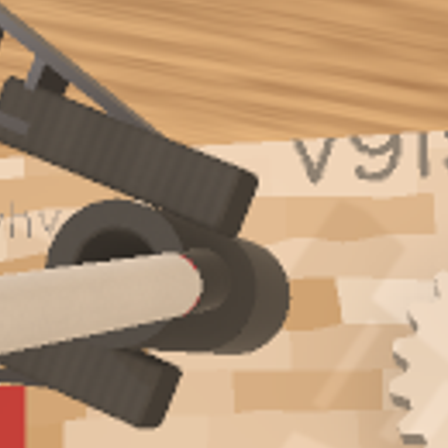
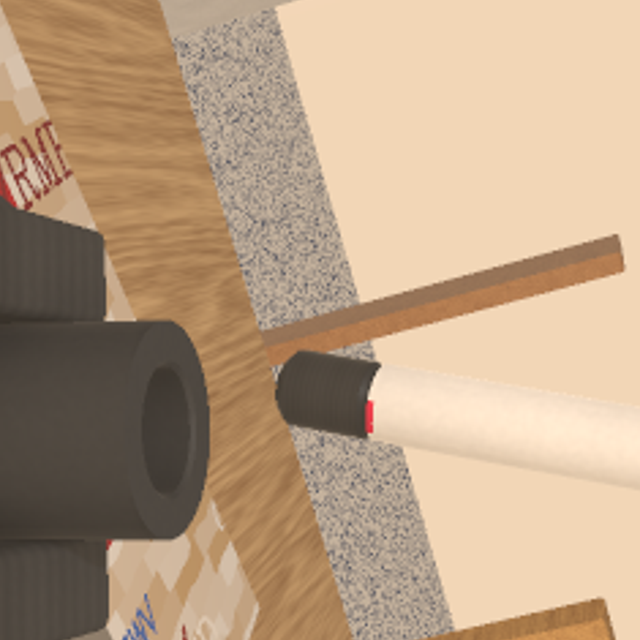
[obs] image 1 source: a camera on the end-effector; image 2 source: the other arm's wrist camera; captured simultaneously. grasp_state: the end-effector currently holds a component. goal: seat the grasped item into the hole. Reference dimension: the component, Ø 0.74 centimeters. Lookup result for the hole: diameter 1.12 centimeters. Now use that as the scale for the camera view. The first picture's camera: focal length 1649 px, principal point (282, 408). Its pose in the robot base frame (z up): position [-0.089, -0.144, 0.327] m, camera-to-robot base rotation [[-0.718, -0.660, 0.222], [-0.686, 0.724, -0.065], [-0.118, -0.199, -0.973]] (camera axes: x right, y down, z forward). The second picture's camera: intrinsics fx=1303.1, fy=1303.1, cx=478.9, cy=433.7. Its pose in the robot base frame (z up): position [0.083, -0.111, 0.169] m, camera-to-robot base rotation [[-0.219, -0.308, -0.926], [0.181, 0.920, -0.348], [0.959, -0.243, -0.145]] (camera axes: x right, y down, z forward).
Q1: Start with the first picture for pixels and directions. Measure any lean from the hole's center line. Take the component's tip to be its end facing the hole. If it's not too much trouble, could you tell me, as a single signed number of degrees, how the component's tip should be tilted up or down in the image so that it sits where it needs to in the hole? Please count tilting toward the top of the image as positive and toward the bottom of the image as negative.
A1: -9°
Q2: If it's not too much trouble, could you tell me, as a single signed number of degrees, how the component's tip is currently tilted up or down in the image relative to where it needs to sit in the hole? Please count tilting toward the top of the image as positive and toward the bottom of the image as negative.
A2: +9°
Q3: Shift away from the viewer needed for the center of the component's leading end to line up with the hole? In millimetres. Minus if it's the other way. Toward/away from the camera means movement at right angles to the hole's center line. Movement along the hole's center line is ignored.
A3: +13.9
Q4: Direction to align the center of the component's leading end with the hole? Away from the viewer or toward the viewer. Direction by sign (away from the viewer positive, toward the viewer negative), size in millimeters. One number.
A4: +13.9
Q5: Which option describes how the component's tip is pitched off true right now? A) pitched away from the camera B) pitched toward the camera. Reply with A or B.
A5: B
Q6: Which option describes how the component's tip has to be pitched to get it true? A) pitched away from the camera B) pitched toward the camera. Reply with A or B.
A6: A
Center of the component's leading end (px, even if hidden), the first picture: (206, 279)
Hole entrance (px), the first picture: (114, 273)
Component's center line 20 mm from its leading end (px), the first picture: (131, 291)
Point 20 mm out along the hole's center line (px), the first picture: (59, 262)
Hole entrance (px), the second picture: (170, 430)
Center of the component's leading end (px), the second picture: (287, 385)
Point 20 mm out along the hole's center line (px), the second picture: (396, 428)
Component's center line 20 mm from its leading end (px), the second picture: (486, 421)
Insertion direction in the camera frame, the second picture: [-0.99, 0.01, 0.16]
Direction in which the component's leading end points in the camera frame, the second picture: [-0.95, -0.17, 0.25]
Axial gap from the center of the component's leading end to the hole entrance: 6.4 mm
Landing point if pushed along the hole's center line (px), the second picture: (224, 386)
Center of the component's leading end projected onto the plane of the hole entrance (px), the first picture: (219, 282)
